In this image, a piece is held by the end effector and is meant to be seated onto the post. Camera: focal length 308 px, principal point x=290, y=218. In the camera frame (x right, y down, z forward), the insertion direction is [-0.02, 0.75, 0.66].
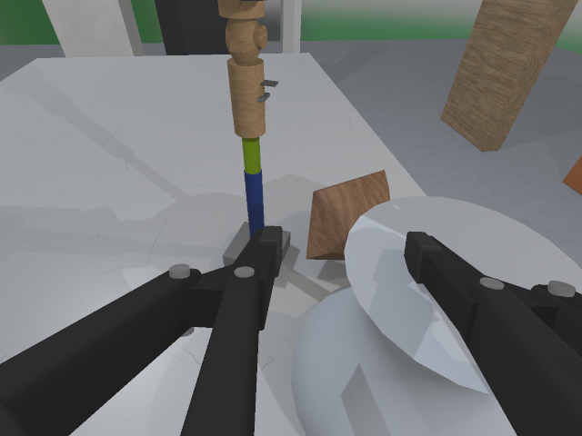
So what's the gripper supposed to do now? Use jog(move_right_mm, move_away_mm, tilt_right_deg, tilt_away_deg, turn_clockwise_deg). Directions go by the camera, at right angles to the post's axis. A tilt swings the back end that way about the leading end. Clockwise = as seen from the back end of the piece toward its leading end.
jog(0.0, 0.0, 0, 0, 0)
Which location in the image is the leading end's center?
x=250, y=131
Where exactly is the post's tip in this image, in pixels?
x=250, y=138
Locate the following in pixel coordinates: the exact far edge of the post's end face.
x=250, y=134
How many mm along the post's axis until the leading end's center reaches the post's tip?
3.8 mm
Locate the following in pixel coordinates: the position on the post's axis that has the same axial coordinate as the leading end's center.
x=250, y=131
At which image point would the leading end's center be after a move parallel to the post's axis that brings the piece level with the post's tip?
x=250, y=138
